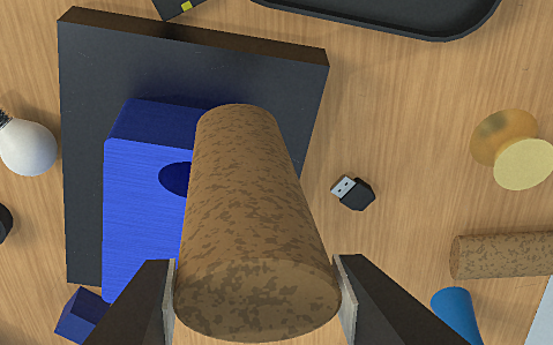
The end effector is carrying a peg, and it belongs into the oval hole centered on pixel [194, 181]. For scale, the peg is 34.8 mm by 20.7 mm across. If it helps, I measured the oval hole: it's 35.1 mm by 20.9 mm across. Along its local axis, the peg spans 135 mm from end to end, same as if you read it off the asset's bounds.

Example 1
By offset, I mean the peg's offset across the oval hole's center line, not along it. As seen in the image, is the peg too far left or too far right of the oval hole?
Too far right

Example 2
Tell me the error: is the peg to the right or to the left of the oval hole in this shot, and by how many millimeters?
To the right, 15.8 millimeters

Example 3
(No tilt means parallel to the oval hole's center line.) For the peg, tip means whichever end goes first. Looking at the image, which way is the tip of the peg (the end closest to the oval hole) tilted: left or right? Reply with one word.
left

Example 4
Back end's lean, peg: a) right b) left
a

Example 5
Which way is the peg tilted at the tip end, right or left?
Left

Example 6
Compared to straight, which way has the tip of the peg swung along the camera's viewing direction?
Away from the camera

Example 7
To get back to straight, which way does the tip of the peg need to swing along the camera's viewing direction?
Toward the camera

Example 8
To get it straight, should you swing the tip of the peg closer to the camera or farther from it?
closer

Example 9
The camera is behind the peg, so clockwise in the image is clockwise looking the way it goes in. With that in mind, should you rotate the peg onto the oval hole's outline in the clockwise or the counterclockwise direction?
Rotate it in the clockwise direction.

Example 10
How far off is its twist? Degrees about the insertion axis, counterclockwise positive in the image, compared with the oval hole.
+10

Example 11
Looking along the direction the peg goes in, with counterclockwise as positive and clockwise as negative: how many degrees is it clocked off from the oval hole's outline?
10°

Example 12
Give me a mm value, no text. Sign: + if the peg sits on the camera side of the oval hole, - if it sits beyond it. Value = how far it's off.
35.0
